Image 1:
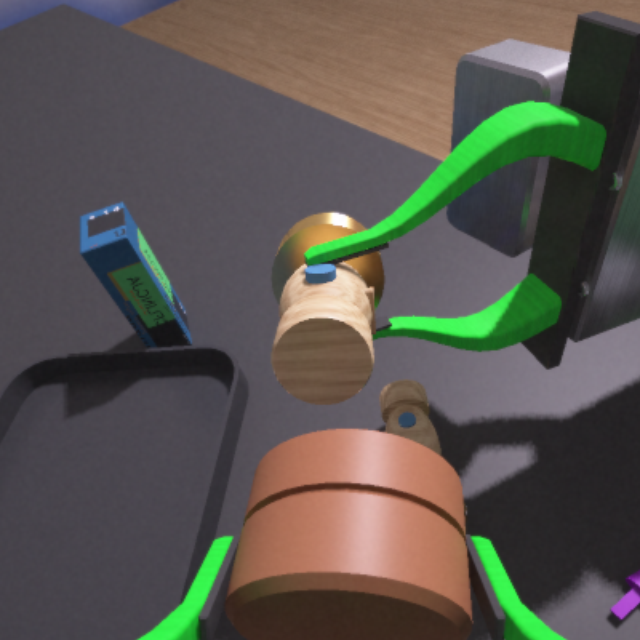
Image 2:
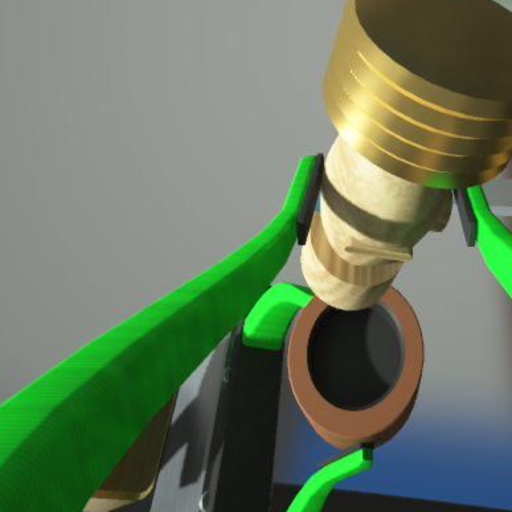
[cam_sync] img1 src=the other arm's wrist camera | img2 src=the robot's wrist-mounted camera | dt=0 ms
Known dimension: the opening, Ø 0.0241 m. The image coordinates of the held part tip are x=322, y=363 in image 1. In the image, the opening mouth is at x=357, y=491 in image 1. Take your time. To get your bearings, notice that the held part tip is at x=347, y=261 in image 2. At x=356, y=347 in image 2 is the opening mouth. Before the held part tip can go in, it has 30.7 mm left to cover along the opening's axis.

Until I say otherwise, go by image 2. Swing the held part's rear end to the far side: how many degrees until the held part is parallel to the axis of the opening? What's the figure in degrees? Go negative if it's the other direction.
-3
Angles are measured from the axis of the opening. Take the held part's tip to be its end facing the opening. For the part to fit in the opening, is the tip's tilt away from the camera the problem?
No
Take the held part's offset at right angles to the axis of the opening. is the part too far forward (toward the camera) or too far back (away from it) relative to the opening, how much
too far back, 9.4 mm
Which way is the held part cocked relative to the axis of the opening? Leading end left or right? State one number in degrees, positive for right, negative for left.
-18
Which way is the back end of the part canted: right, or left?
It's canted right.
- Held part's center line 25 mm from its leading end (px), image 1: x=325, y=317
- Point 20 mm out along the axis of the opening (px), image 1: x=363, y=404
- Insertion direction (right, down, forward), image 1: [-0.07, 0.75, -0.66]
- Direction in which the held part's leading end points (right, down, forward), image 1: [0.02, 0.52, -0.85]
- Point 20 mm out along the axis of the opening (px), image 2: x=352, y=322
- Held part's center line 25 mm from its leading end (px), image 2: x=376, y=197
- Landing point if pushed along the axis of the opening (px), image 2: x=353, y=307
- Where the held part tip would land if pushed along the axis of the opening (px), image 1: x=303, y=486
